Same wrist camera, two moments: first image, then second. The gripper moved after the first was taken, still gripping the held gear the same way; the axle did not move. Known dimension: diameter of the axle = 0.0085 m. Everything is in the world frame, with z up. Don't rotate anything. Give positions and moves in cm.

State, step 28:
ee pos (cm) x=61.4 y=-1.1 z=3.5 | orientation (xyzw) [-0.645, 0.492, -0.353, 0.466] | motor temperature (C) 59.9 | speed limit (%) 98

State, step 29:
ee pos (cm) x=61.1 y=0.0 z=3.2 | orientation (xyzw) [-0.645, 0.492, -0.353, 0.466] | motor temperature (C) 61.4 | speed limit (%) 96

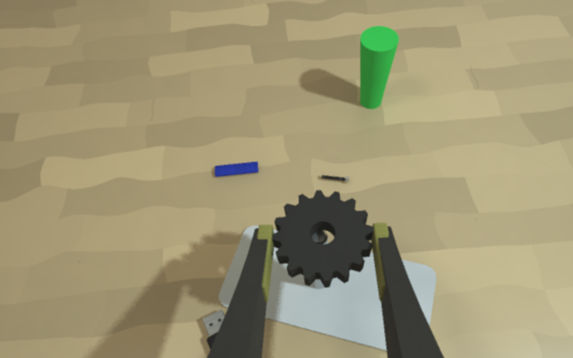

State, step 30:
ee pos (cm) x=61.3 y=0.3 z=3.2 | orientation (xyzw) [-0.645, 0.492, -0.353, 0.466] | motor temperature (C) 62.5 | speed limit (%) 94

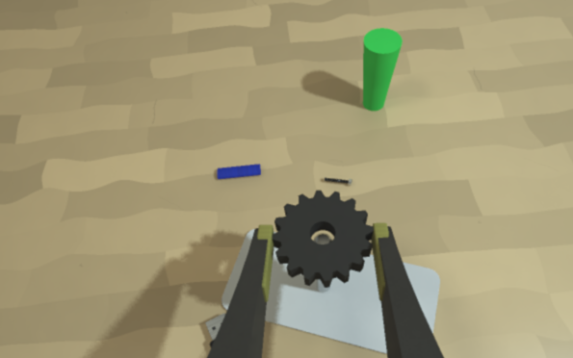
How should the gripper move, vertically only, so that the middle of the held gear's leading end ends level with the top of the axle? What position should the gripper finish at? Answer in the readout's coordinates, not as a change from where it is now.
x=61.3 y=0.3 z=3.2
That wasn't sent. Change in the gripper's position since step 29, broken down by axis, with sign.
x=0.2 y=0.3 z=0.0
